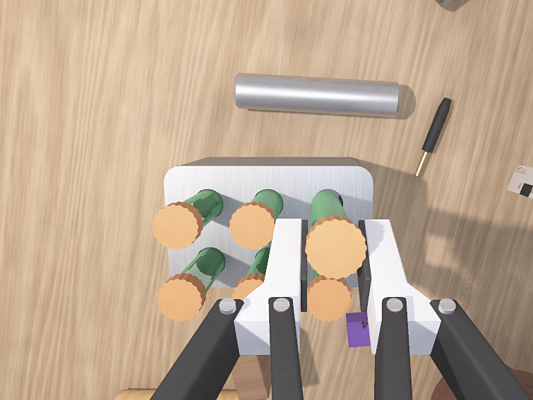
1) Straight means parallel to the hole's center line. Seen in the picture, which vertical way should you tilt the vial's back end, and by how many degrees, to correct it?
Down, 2°
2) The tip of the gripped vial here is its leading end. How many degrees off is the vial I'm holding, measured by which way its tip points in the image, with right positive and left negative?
-2°
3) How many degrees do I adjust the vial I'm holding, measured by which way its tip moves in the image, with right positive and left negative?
2°
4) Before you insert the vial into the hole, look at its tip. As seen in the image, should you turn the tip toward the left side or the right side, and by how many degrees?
The right side, 2 degrees
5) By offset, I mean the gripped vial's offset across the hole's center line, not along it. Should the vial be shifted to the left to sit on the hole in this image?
No
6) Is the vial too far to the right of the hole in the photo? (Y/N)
N
